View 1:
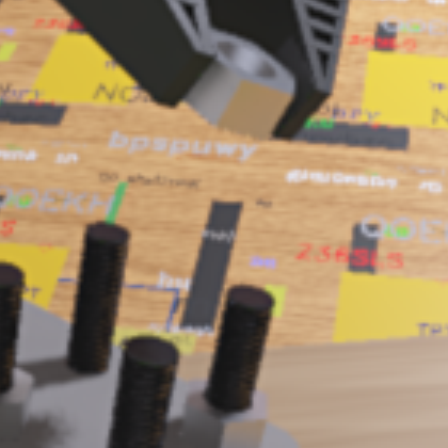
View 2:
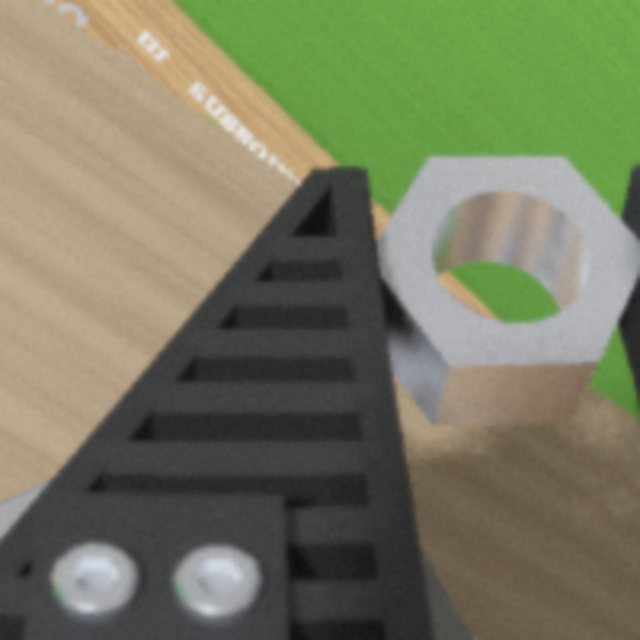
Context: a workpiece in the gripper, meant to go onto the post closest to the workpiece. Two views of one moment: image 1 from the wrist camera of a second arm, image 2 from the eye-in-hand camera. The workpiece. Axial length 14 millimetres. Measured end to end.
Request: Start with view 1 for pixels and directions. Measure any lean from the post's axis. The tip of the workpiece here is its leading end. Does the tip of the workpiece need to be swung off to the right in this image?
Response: Yes.

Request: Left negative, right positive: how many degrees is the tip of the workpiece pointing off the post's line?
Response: -17°

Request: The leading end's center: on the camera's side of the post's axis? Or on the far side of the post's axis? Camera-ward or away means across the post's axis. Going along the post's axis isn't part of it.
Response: Far side

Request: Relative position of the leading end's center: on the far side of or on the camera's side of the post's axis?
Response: Far side

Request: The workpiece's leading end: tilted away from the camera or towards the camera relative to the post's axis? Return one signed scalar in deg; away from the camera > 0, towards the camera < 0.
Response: 5

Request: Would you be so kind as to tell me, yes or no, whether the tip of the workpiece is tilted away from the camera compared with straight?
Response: Yes
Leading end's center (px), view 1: (219, 106)
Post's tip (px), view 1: (152, 348)
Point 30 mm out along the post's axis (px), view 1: (171, 244)
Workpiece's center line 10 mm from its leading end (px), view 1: (239, 72)
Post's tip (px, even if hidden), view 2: (358, 453)
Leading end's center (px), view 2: (490, 322)
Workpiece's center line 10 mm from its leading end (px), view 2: (505, 274)
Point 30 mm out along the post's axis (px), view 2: (424, 408)
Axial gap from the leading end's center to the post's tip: 67.0 mm
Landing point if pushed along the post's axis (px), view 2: (323, 449)
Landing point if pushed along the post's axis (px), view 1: (172, 347)
